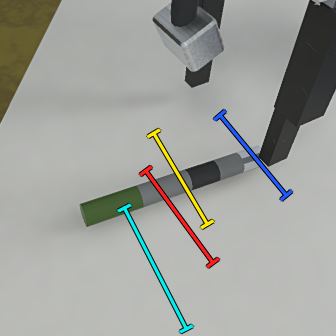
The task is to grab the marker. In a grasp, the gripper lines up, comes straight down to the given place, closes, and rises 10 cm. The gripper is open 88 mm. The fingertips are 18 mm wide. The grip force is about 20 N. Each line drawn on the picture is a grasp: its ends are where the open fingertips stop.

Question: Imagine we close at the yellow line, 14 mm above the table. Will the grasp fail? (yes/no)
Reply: yes
